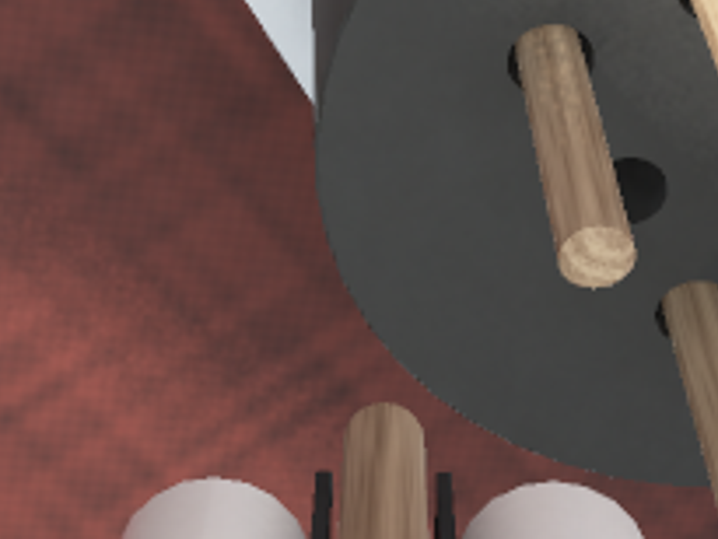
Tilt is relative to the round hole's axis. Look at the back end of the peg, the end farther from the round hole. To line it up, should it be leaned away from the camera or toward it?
Away
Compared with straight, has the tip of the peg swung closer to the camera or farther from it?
farther
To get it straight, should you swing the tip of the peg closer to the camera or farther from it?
closer
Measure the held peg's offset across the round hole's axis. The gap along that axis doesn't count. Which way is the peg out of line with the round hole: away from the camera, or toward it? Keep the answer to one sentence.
It is out of line toward the camera.
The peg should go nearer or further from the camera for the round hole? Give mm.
Further, 11 mm.
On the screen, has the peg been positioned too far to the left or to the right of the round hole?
It has been positioned too far to the left.
